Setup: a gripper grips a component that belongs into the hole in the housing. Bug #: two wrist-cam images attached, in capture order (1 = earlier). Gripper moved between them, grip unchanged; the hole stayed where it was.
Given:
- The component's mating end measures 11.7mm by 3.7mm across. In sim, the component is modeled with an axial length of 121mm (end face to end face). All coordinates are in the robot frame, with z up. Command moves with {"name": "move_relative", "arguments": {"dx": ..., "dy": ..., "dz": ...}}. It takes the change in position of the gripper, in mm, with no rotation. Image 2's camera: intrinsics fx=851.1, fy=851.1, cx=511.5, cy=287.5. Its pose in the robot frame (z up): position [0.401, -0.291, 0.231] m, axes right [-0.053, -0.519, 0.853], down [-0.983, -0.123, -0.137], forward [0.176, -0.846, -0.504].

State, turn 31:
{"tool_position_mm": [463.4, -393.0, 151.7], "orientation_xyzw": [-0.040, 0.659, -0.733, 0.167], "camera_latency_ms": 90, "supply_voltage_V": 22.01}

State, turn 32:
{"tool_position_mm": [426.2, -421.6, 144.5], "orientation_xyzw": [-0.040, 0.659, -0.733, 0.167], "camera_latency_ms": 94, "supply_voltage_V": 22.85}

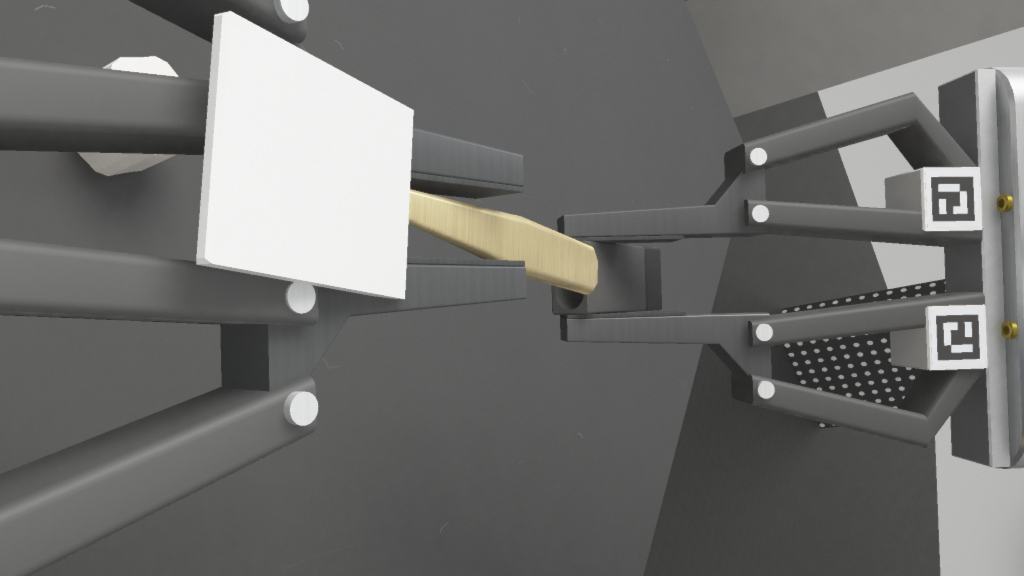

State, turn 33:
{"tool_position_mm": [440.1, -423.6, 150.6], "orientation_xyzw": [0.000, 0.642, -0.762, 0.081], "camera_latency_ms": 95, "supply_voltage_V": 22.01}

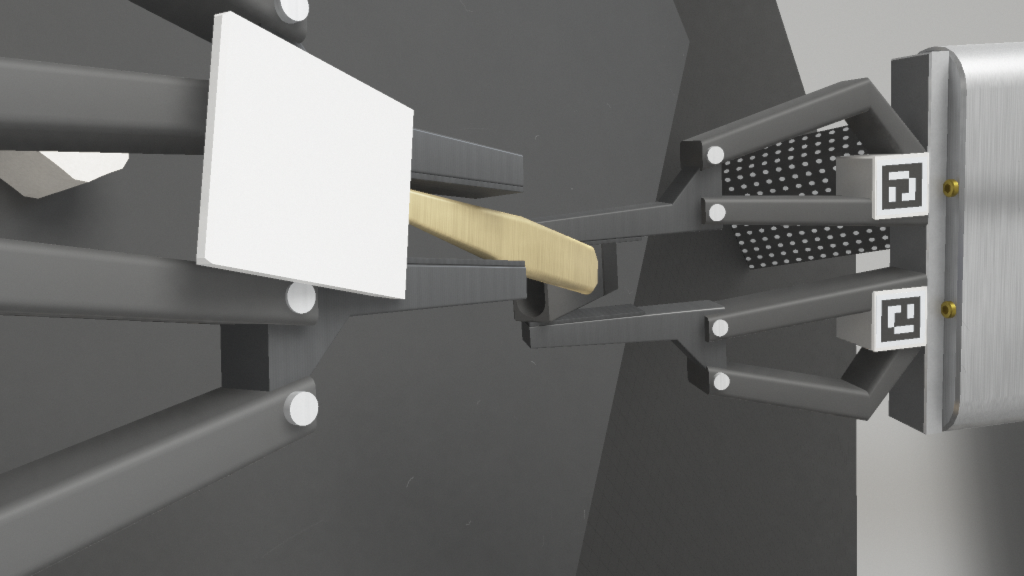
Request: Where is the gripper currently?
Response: [440.1, -423.6, 150.6]

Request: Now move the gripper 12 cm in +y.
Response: {"name": "move_relative", "arguments": {"dx": 0.0, "dy": 120.0, "dz": 0.0}}

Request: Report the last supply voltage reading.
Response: 22.01 V
